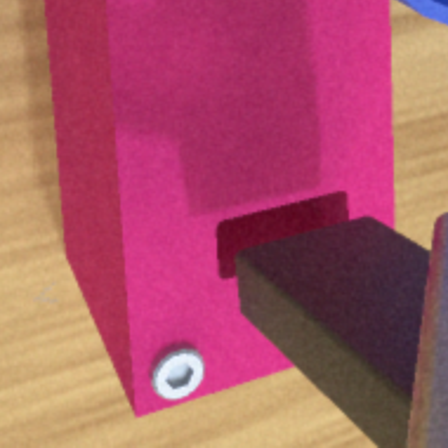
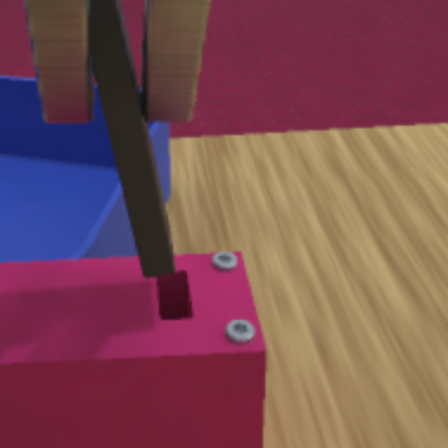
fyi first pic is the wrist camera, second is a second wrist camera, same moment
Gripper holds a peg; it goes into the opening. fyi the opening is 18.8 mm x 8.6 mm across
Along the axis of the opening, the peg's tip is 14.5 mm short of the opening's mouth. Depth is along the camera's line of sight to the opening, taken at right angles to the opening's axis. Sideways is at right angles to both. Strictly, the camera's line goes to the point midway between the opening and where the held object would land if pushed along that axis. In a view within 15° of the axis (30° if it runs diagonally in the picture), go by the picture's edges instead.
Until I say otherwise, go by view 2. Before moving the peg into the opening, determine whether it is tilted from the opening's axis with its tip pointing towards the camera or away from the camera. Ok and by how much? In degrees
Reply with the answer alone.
towards, 1°
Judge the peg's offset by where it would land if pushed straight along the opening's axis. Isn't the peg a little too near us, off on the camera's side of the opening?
Yes
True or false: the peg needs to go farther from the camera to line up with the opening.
True
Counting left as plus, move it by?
-3.7 mm
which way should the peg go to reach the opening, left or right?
right
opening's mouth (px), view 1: [284, 234]
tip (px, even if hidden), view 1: [305, 261]
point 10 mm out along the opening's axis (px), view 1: [312, 267]
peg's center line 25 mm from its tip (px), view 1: [396, 329]
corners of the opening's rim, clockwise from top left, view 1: [215, 222], [347, 188], [349, 245], [218, 281]
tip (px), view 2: [158, 256]
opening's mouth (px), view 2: [174, 294]
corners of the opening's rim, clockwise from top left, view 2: [155, 271], [187, 270], [193, 318], [159, 320]
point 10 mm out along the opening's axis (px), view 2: [173, 263]
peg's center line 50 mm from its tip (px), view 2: [116, 75]
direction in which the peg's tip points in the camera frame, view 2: [0.20, 0.90, 0.38]
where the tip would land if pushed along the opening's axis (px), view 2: [159, 301]
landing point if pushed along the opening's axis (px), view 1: [264, 212]
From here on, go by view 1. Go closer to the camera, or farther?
Farther.
